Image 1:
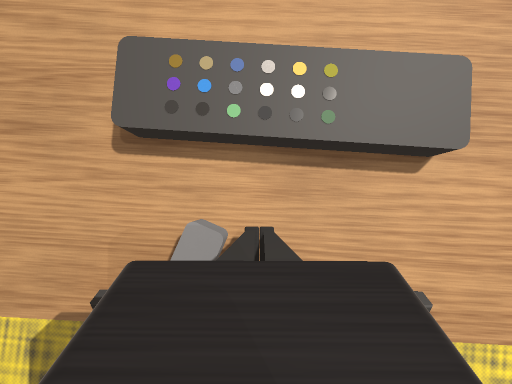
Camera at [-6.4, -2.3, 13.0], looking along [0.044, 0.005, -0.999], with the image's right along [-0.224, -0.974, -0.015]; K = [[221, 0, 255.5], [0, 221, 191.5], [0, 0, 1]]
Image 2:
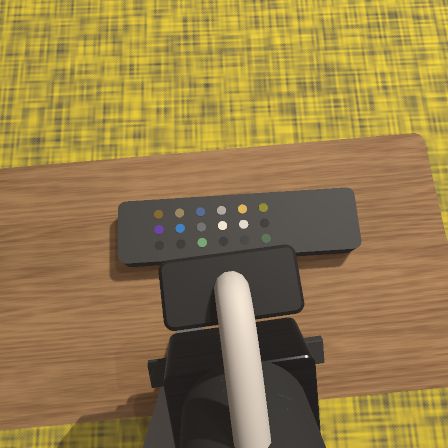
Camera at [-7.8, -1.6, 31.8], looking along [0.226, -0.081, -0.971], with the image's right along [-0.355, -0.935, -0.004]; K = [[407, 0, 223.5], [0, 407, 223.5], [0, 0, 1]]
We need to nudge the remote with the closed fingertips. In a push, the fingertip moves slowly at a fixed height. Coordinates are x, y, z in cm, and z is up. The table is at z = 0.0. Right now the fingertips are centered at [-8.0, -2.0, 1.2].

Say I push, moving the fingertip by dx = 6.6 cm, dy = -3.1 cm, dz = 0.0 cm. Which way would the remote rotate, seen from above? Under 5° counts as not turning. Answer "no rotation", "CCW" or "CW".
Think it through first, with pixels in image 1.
The push goes from [259, 231] to [287, 99].
In image 1, it goes mostly up.
The center of mass is at [287, 99].
The push's line passes through the center of mass.
Pushing up, through the center of mass, slides it with almost no turn.
Answer: no rotation
